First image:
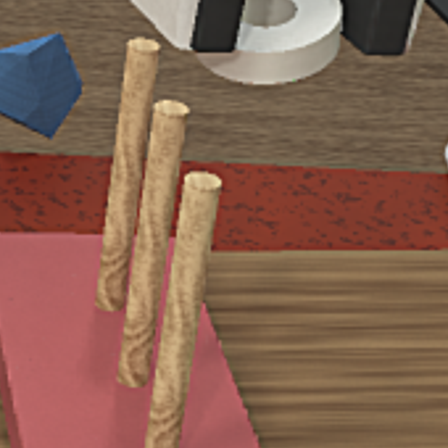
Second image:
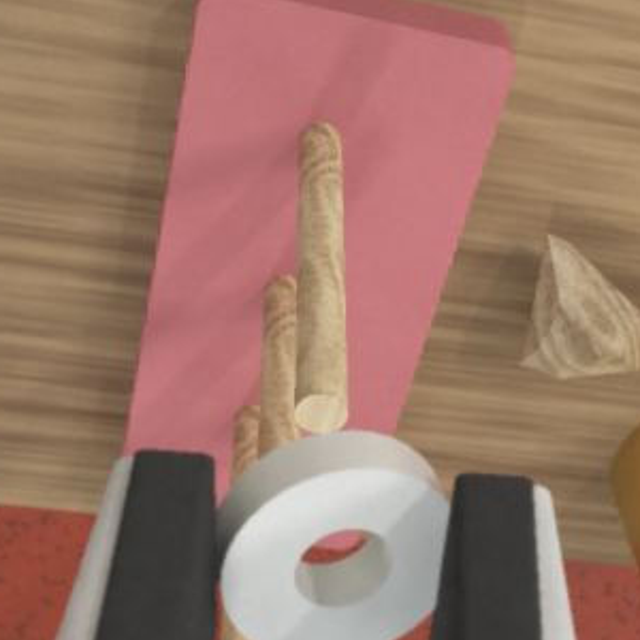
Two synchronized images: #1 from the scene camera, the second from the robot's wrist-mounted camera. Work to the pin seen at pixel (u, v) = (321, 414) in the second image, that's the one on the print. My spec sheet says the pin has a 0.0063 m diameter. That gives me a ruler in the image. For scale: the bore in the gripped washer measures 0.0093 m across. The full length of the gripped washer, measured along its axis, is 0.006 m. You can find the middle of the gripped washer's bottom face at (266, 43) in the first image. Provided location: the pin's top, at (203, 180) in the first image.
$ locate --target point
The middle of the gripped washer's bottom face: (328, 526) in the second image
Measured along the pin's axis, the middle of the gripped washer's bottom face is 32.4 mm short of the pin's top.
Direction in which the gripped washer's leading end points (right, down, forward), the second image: [-0.29, -0.55, 0.78]
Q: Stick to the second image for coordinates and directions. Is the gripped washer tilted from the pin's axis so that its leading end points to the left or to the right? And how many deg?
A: 13 degrees left
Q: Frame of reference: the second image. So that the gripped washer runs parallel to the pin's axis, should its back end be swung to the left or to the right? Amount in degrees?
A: 13 degrees left
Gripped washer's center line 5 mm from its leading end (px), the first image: (266, 16)
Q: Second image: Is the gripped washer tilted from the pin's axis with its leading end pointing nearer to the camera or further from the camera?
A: Further
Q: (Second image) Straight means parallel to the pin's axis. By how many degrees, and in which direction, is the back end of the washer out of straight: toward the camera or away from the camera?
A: 8°, toward the camera
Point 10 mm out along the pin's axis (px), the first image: (211, 128)
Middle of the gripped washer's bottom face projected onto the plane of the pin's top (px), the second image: (326, 314)
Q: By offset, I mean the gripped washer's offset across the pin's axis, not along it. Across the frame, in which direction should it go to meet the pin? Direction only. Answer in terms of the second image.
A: left
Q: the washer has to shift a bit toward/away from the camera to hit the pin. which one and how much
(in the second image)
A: away, 15.2 mm
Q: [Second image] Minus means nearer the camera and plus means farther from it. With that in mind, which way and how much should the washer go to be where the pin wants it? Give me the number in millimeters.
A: +15.2 mm
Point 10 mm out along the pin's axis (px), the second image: (321, 473)
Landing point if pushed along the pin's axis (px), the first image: (236, 222)
